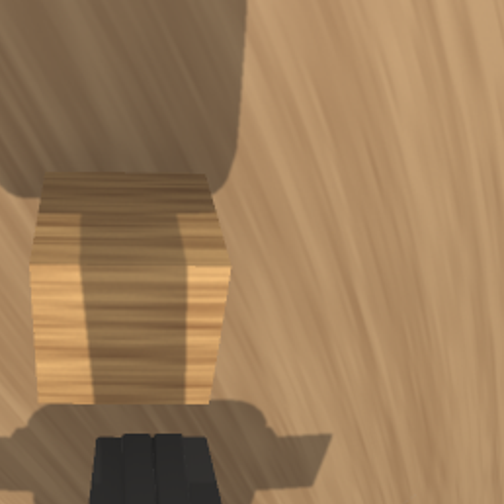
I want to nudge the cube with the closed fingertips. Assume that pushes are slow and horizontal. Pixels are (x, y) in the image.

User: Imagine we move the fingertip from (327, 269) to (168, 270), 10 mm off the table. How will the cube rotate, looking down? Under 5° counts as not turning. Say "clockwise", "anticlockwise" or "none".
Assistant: none
